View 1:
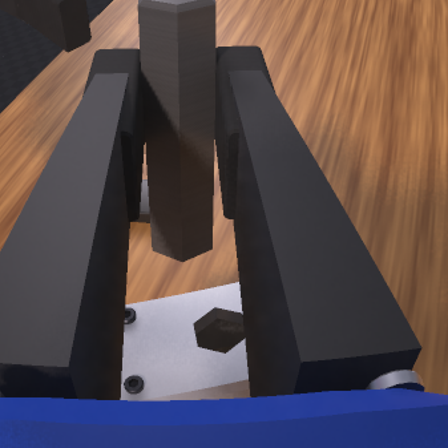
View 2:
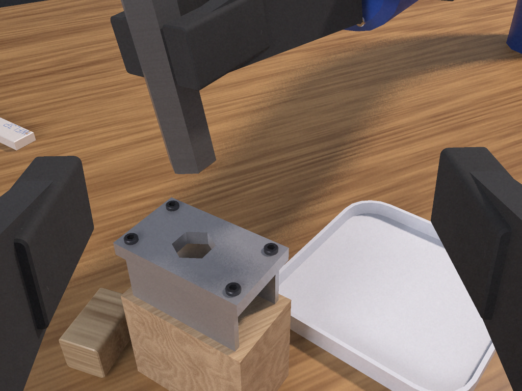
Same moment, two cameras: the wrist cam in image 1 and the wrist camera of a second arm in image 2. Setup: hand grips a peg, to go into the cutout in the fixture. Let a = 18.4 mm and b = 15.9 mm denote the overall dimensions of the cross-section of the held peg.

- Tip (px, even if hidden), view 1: (182, 241)
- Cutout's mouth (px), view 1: (220, 329)
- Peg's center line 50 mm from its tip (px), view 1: (178, 76)
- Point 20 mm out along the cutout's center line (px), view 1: (213, 294)
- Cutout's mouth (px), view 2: (193, 244)
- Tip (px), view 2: (193, 163)
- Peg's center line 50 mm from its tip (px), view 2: (158, 34)
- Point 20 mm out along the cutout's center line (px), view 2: (189, 208)
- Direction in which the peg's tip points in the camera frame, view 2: [0.16, 0.80, 0.58]
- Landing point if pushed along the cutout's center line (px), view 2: (202, 251)
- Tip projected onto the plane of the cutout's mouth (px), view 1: (202, 329)
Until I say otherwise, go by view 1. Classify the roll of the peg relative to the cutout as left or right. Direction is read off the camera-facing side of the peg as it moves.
Left
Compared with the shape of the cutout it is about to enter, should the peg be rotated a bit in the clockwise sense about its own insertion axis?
No
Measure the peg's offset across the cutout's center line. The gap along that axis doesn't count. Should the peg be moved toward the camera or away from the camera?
toward the camera
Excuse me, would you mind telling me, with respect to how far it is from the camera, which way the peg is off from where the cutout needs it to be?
Too far from the camera
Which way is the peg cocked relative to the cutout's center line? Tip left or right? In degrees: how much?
Left, 8°
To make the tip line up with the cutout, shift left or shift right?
Right
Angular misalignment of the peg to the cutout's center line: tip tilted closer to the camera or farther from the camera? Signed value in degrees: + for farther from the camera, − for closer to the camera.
-4
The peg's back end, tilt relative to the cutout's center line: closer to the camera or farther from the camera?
Farther
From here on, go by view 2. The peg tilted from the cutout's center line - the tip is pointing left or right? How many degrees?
Right, 8°
